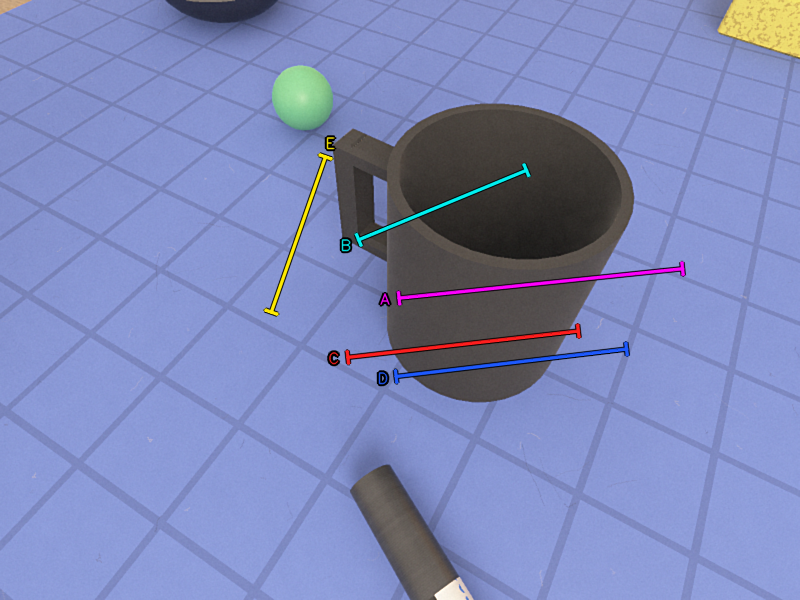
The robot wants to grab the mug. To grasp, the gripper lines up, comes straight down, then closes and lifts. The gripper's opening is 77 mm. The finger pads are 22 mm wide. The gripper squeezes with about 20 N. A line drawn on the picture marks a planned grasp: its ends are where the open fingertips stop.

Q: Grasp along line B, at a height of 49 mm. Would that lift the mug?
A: Yes.

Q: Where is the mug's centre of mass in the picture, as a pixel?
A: [469, 265]
